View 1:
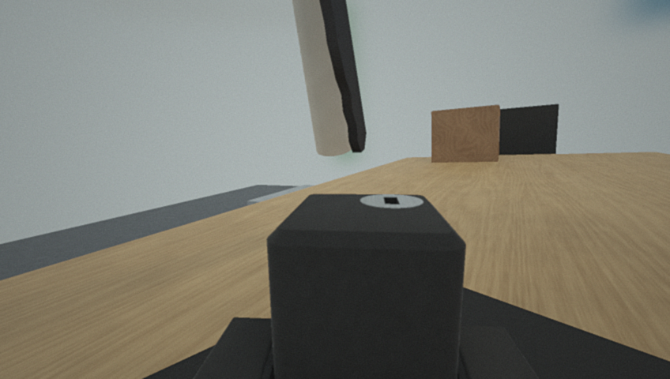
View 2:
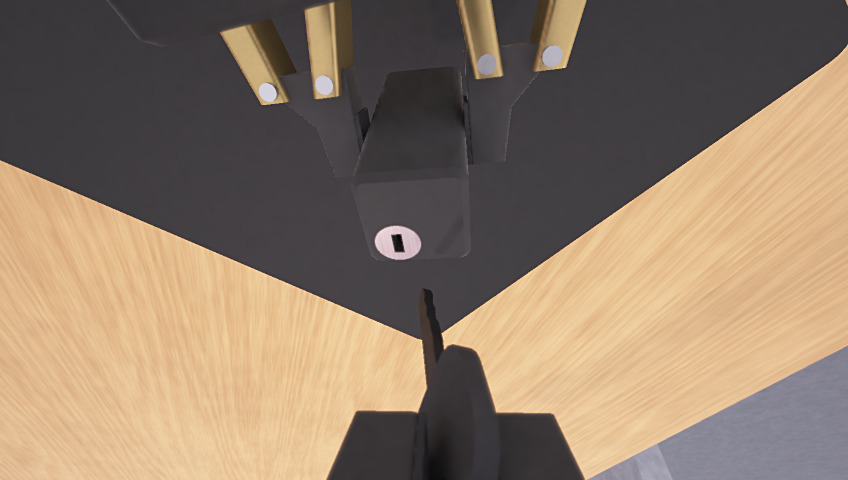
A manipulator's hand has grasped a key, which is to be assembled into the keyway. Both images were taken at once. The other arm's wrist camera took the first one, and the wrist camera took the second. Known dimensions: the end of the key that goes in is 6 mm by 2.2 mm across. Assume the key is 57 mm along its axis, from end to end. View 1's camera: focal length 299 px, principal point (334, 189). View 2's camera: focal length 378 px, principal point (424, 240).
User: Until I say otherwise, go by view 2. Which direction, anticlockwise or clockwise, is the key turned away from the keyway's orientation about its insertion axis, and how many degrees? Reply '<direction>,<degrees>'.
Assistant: clockwise,24
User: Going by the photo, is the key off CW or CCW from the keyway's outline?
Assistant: It's off 24° CW.
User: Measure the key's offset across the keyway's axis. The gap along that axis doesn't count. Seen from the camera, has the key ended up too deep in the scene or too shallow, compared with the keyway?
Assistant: Too deep
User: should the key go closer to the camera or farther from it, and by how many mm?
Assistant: closer to the camera, 7.6 mm
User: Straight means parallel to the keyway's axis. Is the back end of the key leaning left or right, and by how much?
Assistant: Right, 5°
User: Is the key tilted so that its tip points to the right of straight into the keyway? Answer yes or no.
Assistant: no
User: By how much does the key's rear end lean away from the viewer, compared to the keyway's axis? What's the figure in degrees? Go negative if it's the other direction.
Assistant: -21
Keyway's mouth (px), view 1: (391, 200)
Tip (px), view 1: (358, 150)
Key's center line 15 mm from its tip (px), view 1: (346, 81)
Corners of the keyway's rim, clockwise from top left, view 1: (383, 197), (396, 197), (400, 204), (384, 204)
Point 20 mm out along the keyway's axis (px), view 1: (393, 93)
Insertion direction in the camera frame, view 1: [0.01, 0.98, 0.18]
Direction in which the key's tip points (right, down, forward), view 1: [0.20, 0.86, 0.48]
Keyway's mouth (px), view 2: (398, 243)
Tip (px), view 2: (425, 292)
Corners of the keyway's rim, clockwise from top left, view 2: (390, 234), (401, 233), (404, 252), (394, 252)
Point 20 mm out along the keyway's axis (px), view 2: (389, 304)
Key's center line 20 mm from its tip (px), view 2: (432, 340)
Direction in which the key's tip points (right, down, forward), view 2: [-0.07, -0.38, 0.92]
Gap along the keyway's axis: 9.2 mm
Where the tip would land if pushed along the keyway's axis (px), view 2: (427, 266)
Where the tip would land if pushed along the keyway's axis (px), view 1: (358, 191)
